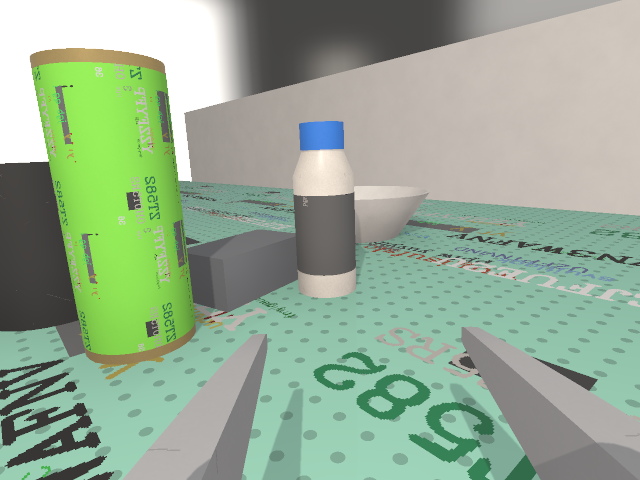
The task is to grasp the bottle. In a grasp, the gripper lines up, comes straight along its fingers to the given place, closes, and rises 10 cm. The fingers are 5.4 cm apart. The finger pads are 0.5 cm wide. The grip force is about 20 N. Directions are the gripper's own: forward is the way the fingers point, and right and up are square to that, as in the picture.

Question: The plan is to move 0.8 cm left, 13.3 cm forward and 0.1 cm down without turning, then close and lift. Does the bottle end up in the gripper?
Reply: No
